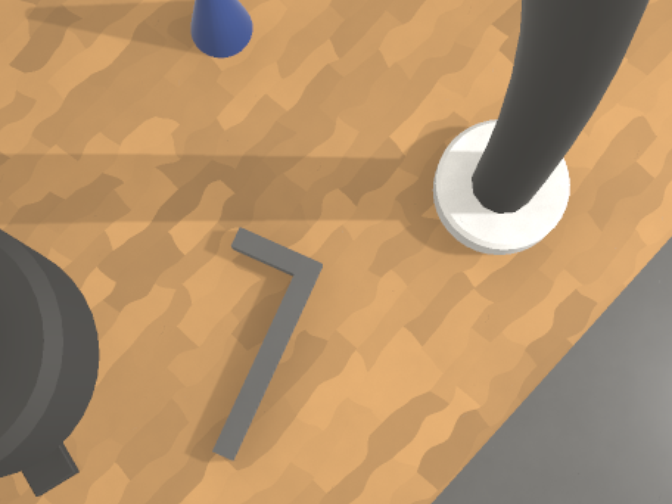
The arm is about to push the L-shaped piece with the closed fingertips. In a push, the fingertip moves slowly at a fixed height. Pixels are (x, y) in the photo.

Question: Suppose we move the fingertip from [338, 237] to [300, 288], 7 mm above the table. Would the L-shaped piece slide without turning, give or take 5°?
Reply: Yes
